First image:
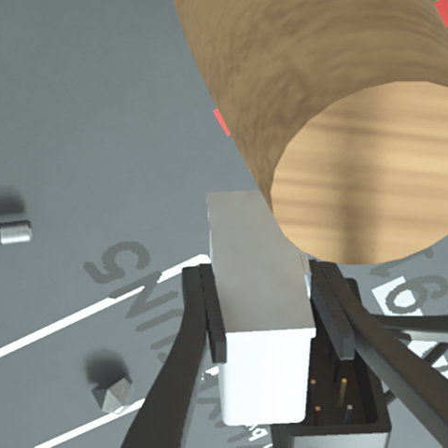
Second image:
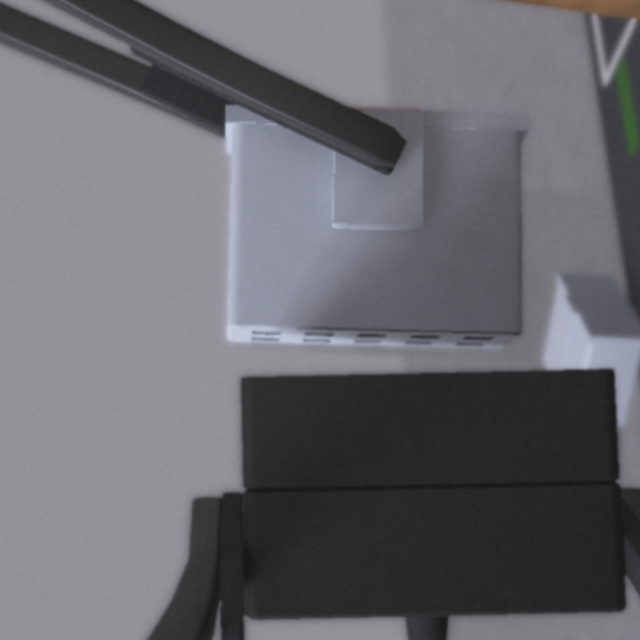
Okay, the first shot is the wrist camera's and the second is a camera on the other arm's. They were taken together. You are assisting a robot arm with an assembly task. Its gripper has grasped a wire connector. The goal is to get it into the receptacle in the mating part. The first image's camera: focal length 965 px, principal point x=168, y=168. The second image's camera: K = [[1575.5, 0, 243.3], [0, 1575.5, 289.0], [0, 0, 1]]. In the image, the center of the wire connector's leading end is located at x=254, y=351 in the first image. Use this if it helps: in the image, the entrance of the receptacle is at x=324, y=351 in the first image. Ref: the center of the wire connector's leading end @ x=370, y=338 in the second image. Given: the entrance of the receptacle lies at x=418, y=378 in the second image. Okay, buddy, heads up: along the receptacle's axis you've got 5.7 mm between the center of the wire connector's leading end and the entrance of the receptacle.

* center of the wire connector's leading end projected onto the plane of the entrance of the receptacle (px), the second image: x=371, y=387
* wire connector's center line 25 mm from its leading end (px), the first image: x=256, y=256

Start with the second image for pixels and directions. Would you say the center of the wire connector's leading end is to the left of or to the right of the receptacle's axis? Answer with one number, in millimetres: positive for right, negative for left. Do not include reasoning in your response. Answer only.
-5

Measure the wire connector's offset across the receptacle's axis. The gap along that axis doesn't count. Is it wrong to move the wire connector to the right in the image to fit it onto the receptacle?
No
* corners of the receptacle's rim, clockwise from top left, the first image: x=276, y=287, x=347, y=285, x=379, y=423, x=297, y=426

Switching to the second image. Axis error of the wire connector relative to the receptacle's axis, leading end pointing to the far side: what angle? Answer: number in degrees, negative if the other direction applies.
-2

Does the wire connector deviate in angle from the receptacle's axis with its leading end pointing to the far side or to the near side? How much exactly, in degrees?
near side, 2 degrees
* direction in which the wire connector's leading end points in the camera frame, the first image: [0.04, 0.78, 0.63]
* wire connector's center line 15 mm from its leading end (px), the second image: x=371, y=211
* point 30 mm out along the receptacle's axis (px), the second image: x=408, y=101

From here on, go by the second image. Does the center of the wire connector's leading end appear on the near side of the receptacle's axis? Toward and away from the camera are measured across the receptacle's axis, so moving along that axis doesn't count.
no

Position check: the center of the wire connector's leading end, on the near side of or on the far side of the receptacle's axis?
far side
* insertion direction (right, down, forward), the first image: [0.02, 0.75, 0.66]
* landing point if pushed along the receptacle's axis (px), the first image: x=253, y=369
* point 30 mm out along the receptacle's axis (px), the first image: x=340, y=244
